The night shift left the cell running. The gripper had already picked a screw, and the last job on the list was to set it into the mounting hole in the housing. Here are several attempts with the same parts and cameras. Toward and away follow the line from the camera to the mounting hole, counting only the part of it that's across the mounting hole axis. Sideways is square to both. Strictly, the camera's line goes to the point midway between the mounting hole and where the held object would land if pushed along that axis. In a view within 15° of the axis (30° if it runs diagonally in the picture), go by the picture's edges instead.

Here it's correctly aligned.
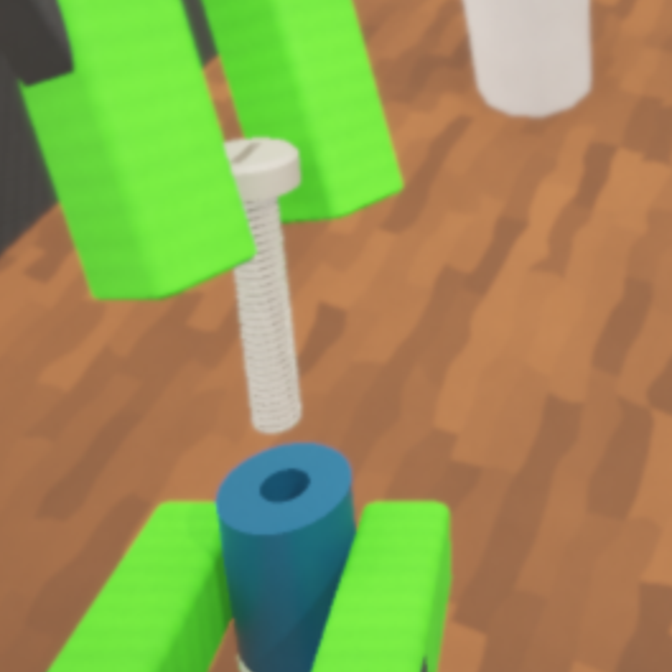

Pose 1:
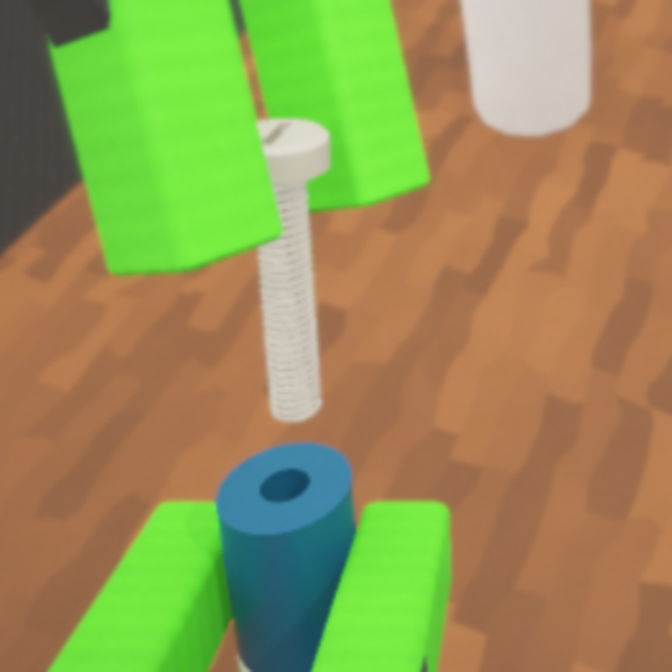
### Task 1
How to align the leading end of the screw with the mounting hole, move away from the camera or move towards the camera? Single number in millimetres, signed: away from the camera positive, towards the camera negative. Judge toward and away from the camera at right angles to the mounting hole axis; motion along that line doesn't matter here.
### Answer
2.6
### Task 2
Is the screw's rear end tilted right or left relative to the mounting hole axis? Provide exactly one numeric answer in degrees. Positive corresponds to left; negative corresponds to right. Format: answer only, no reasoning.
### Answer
-2
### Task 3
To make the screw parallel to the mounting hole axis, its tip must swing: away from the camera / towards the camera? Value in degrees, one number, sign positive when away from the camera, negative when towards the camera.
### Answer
-2
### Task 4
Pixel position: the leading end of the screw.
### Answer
(296, 408)

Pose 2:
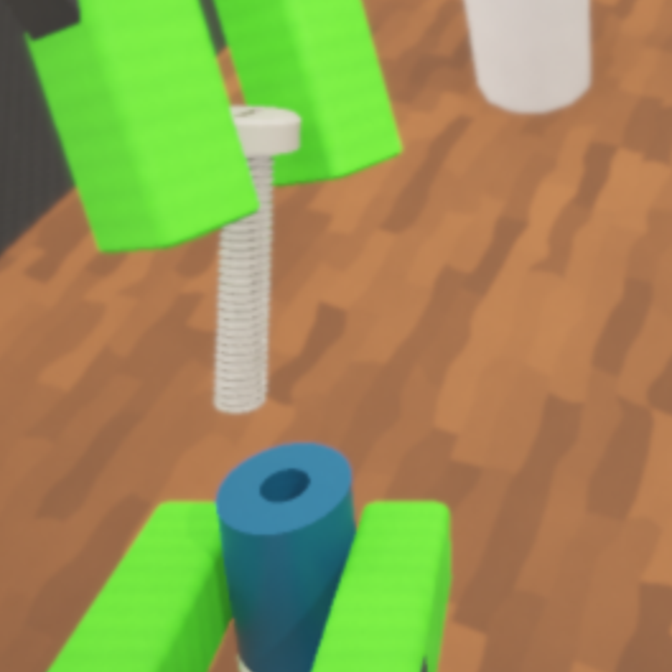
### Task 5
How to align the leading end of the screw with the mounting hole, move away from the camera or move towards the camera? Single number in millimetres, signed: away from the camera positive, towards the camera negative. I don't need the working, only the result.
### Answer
1.1
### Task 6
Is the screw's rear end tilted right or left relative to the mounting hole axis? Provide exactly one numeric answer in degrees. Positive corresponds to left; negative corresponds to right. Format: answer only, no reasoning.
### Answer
-8
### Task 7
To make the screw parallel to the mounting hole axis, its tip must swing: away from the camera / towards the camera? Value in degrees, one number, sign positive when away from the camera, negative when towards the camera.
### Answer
6
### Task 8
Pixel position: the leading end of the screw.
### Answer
(240, 402)

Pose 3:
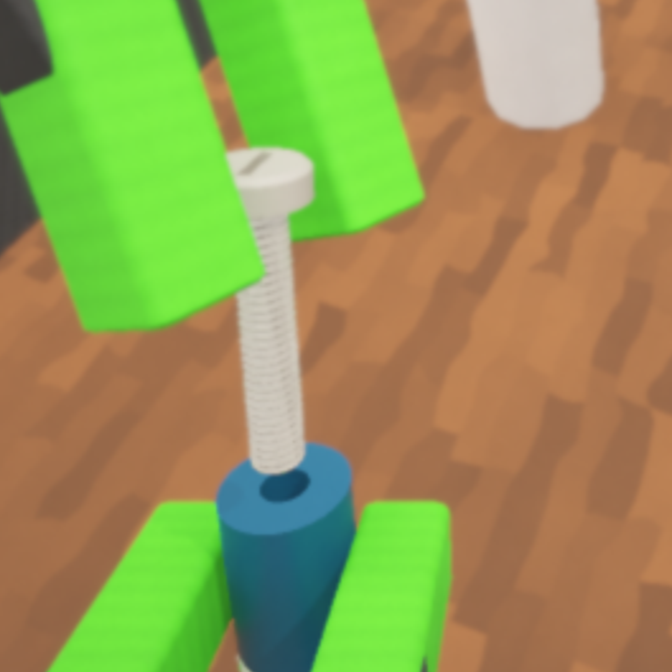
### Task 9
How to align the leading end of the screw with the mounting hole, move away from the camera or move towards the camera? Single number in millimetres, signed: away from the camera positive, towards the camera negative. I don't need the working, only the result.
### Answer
8.7
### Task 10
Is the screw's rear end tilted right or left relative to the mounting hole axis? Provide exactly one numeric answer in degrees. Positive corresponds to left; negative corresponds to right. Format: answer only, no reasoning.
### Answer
-2
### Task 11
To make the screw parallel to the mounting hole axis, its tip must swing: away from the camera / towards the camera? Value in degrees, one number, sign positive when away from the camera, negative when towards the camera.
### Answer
0
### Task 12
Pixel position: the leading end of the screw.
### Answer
(278, 458)

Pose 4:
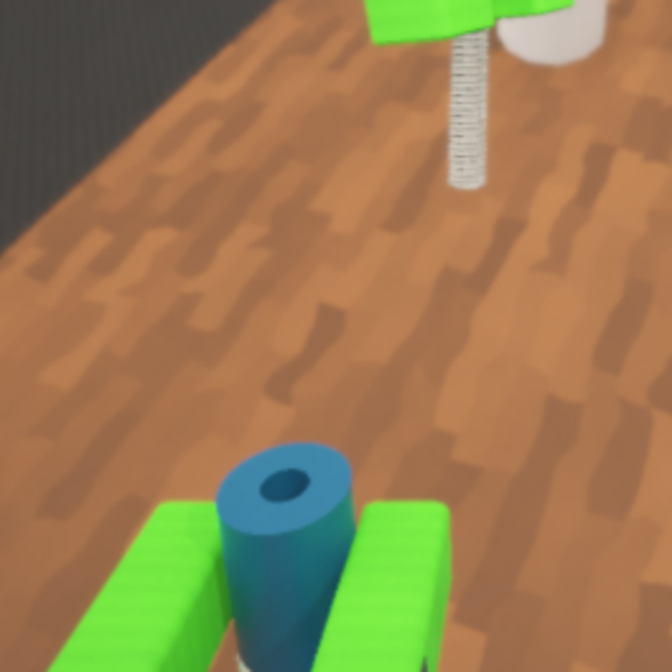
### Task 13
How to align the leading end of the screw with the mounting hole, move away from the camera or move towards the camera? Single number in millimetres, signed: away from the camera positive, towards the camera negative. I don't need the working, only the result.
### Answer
-24.5
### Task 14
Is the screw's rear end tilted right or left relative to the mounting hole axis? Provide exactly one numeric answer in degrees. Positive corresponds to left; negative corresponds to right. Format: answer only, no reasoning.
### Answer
-4
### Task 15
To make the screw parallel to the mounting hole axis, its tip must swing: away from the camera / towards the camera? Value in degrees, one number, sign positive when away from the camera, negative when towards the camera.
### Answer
4
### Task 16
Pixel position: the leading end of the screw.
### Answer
(466, 183)

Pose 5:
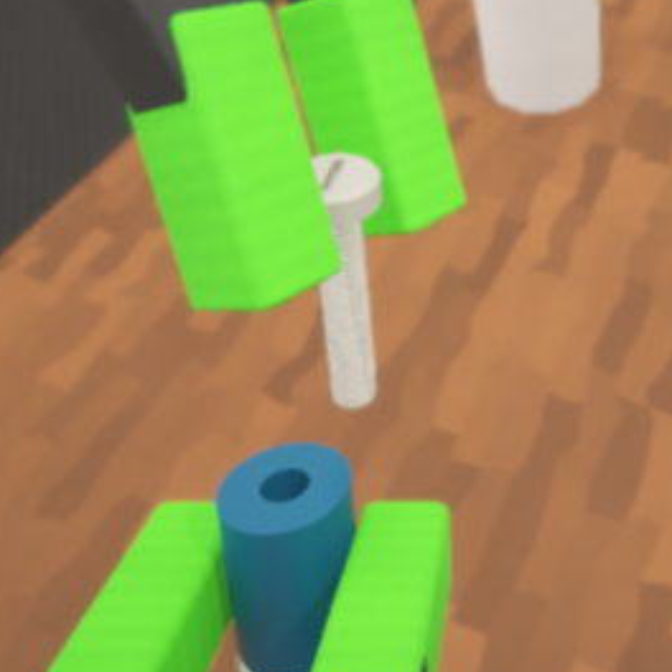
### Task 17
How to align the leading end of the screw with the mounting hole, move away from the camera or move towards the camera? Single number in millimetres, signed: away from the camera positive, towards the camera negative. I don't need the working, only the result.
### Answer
-7.0
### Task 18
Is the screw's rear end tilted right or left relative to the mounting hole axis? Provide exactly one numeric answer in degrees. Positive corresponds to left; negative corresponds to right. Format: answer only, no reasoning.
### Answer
1
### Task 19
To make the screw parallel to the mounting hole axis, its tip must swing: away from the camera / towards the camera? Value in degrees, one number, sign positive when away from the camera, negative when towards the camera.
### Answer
-10
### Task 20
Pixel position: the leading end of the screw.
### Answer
(354, 393)

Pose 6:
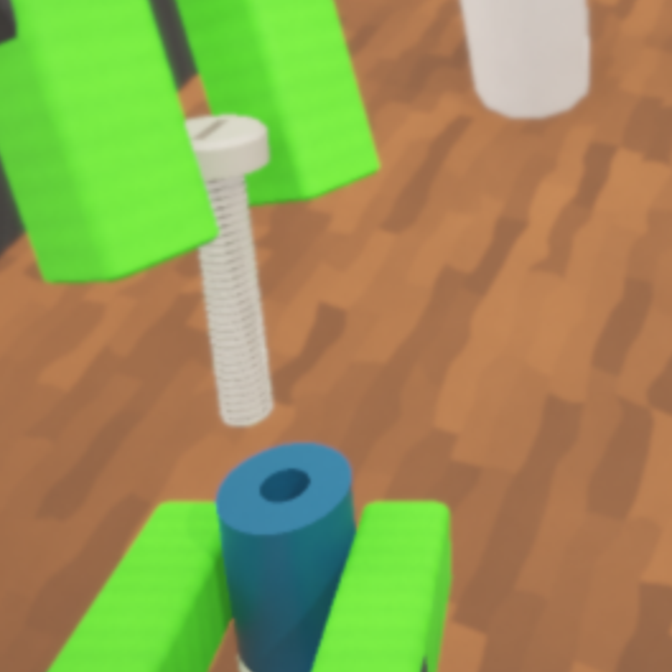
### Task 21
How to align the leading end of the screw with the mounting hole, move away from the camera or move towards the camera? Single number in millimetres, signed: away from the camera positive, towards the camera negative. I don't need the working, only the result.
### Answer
2.5
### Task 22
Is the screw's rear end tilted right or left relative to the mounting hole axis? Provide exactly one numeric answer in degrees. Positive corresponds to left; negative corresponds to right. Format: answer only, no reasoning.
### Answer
0
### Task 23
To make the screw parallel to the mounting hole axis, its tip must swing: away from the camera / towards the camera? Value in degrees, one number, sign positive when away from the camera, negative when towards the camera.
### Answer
0
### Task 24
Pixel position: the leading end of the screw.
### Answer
(247, 412)
